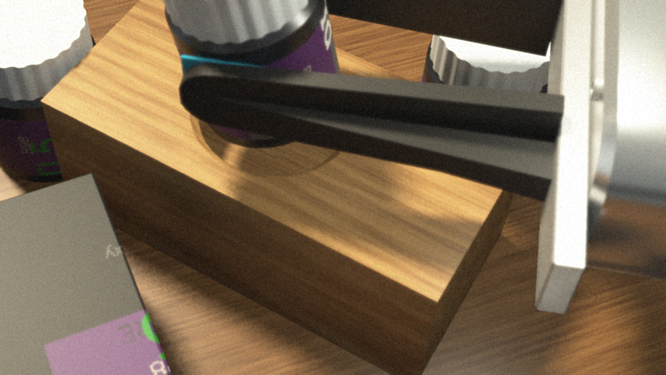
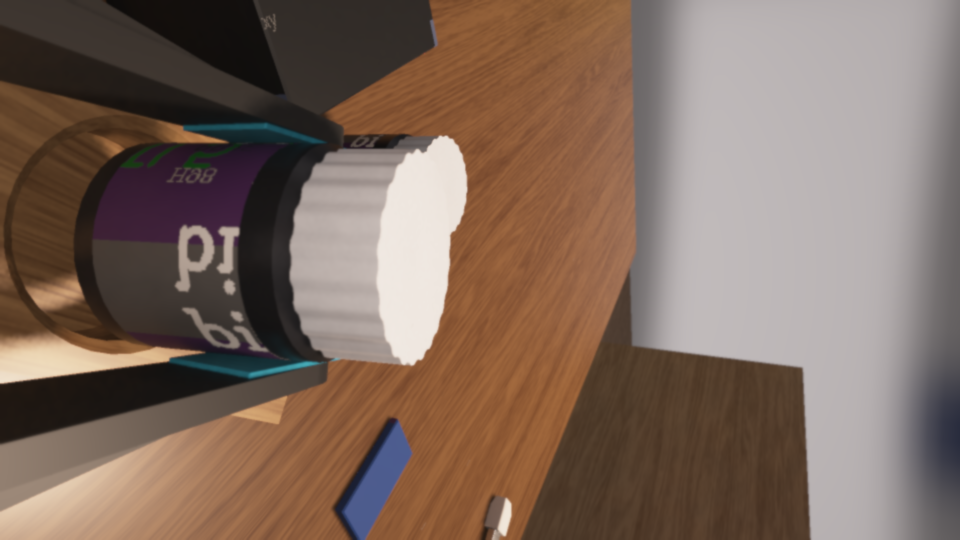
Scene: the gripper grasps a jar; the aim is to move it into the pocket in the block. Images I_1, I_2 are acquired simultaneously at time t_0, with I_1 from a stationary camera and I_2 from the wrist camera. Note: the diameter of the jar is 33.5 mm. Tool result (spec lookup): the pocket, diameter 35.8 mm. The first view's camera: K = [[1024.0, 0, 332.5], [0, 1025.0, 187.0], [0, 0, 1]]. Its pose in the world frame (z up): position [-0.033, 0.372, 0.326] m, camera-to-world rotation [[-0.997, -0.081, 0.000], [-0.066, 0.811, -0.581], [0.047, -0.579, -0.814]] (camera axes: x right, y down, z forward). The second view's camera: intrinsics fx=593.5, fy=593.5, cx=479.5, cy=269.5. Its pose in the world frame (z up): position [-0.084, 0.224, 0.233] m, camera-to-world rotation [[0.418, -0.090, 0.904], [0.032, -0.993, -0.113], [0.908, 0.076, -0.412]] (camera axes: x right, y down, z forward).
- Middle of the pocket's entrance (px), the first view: (273, 110)
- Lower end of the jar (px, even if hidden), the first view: (272, 97)
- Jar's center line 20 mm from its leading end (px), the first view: (255, 38)
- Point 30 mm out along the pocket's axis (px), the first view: (273, 19)
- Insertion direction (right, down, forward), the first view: [-0.05, 0.58, 0.81]
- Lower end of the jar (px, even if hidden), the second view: (153, 244)
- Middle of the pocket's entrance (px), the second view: (138, 236)
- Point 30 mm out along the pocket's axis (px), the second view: (274, 247)
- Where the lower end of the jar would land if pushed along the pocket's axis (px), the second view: (140, 243)
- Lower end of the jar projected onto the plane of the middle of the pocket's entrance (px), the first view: (272, 106)

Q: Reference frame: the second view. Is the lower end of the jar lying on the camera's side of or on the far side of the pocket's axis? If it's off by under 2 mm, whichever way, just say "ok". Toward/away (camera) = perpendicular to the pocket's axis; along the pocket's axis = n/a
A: ok

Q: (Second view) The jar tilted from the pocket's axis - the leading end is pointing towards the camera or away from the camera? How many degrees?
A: 11 degrees towards

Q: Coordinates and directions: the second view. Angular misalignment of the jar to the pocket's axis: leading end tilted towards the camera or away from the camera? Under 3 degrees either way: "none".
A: Towards

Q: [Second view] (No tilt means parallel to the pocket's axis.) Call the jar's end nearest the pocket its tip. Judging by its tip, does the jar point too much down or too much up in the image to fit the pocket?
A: down

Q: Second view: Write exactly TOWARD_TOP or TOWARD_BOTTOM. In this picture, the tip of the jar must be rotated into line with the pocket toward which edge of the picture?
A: TOWARD_TOP
